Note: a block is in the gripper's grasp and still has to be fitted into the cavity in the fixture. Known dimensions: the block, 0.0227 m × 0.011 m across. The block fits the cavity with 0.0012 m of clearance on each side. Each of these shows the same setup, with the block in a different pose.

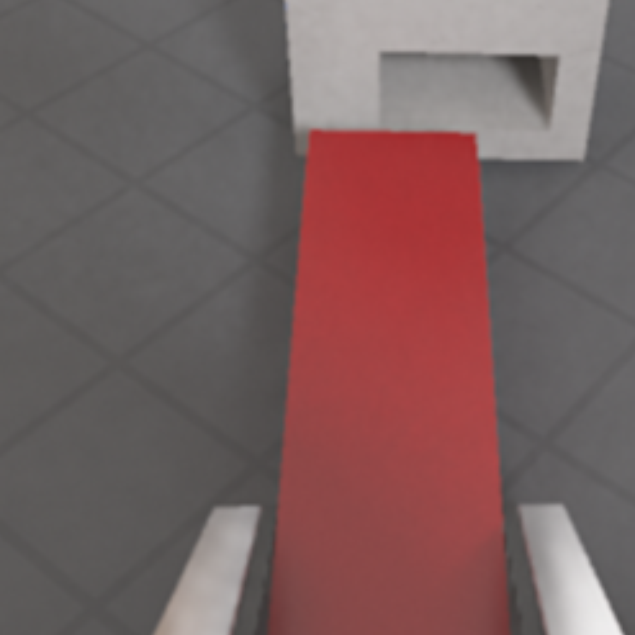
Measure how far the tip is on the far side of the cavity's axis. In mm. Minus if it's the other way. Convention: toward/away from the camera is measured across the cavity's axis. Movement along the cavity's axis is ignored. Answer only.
+4.9
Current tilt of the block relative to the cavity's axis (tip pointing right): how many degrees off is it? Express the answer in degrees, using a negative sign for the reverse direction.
0
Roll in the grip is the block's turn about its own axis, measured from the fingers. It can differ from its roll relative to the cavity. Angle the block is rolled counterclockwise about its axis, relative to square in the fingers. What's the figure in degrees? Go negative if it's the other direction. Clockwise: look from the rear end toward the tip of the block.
0
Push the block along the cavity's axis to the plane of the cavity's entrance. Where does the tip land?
(393, 121)
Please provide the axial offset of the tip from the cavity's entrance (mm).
8.1 mm

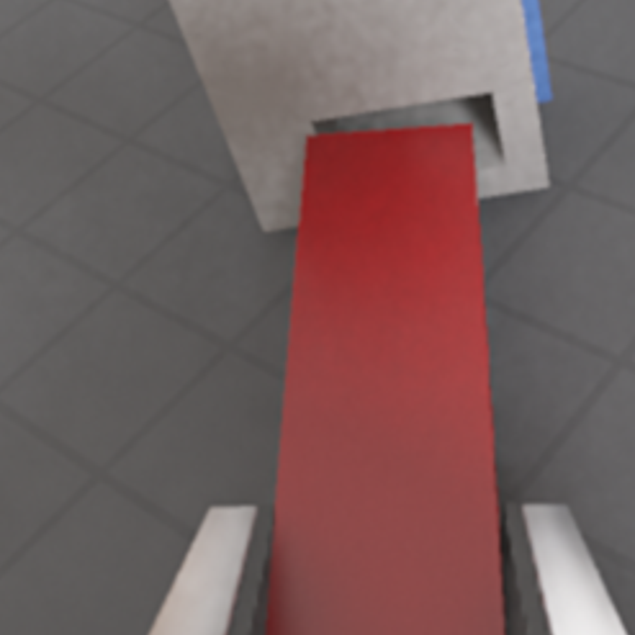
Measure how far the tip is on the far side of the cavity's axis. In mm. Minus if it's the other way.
+1.3
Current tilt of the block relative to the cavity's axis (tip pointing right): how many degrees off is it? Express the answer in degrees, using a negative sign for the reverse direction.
+1
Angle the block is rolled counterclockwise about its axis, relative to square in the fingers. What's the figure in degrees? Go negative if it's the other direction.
+7
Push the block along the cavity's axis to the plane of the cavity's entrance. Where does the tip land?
(393, 151)
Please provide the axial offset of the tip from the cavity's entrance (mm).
0.9 mm

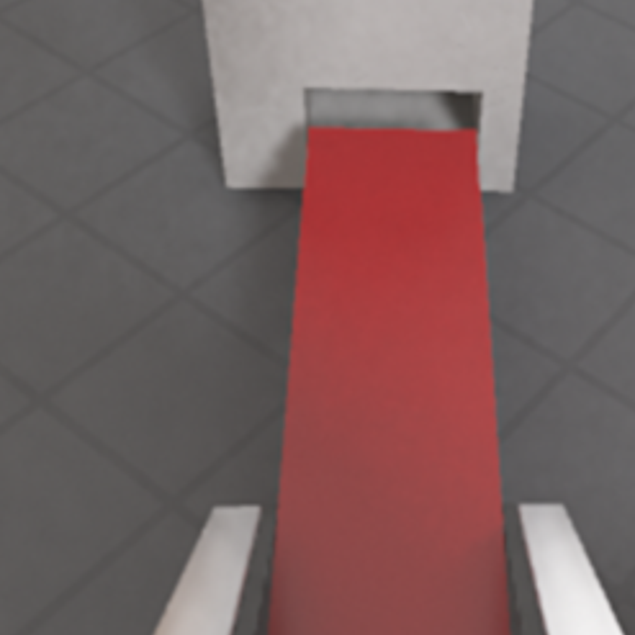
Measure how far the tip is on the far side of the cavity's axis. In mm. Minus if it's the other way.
0.0
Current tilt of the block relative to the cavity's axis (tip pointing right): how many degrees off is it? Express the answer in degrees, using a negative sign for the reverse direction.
0
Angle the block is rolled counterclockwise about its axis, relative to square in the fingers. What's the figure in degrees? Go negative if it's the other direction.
0
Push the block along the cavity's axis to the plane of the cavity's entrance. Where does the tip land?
(393, 126)
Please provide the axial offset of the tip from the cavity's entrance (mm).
6.4 mm

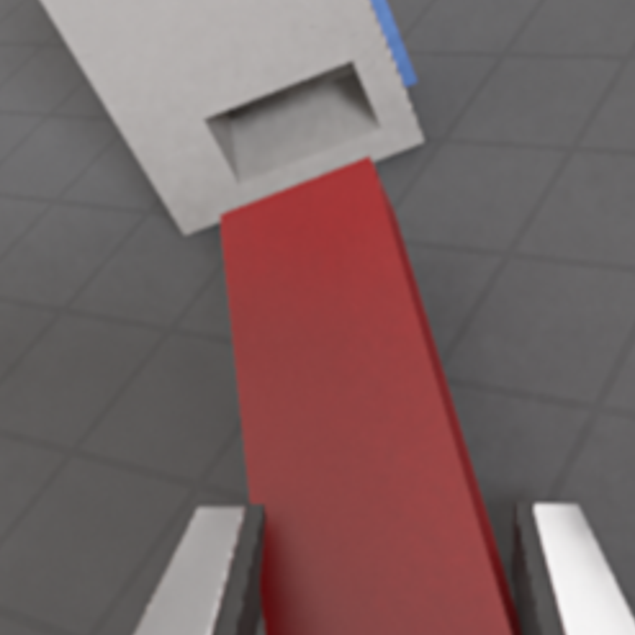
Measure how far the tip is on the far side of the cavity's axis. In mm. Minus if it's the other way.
+0.1
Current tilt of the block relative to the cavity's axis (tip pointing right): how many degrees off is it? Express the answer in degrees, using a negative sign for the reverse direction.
0
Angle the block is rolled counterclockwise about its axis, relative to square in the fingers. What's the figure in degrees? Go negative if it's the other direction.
+20
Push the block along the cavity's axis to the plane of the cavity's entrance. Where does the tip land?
(290, 124)
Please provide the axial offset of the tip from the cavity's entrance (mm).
24.4 mm
